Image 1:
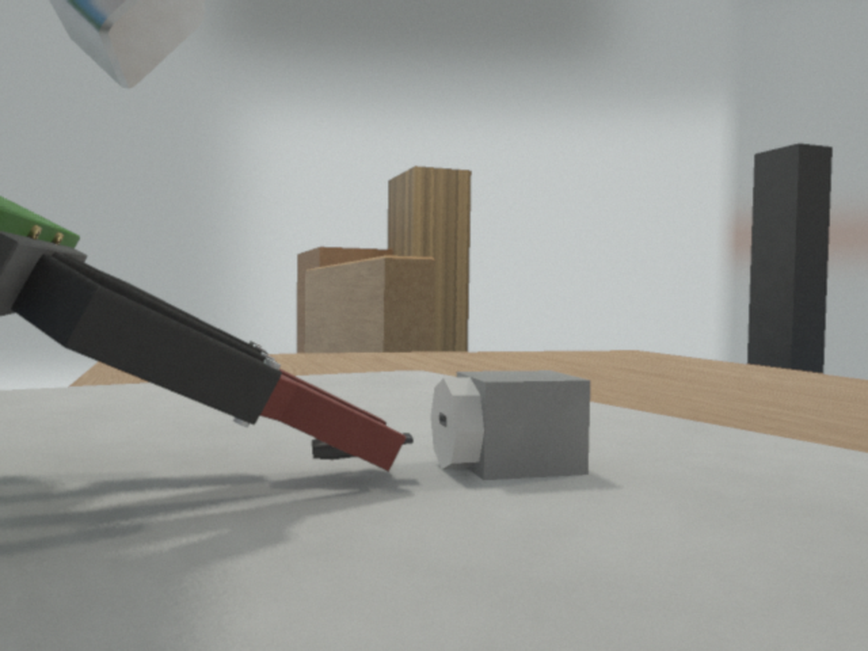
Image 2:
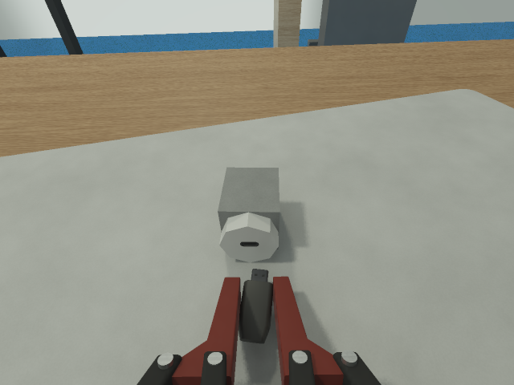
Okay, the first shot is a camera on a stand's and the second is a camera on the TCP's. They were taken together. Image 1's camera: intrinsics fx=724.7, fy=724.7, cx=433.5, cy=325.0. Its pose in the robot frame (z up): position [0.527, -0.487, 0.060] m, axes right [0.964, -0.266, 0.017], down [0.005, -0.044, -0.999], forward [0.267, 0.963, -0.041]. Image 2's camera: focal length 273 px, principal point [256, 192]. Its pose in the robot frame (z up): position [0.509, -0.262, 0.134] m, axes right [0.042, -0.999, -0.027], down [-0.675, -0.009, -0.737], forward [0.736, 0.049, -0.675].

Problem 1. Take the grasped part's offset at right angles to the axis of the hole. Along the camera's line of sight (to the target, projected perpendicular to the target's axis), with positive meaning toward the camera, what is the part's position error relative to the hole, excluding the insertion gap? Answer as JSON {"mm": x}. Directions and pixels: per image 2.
{"mm": -4.2}
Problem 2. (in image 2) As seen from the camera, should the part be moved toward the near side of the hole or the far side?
near
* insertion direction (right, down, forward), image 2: [0.04, -0.68, 0.74]
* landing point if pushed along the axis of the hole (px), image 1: [447, 436]
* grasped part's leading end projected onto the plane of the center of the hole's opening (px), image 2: [261, 249]
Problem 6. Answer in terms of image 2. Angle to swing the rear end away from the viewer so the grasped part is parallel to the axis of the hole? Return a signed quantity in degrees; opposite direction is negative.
-6
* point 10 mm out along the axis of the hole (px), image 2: [248, 260]
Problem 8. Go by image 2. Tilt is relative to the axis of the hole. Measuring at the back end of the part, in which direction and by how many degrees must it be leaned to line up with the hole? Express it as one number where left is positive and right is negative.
-4°
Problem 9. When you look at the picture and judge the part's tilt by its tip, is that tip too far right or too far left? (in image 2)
The tip is too far right.
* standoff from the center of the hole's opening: 12.5 mm
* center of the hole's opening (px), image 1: [443, 419]
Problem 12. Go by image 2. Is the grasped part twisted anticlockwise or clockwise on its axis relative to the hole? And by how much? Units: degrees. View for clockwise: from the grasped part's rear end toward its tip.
clockwise, 1 degree
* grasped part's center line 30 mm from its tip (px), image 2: [252, 334]
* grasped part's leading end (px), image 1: [411, 437]
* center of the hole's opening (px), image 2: [249, 244]
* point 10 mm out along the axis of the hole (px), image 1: [414, 420]
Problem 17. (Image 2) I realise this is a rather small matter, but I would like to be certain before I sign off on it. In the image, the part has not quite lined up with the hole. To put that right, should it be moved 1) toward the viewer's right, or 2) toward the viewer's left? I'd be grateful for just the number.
2
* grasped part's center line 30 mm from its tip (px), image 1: [319, 448]
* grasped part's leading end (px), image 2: [260, 270]
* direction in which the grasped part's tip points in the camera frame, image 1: [0.98, -0.08, 0.19]
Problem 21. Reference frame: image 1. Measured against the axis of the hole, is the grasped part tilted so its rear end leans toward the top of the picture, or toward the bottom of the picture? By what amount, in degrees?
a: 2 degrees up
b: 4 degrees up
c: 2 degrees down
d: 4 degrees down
d
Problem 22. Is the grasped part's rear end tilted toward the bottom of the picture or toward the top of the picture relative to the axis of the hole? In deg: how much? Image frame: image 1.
down, 4 degrees
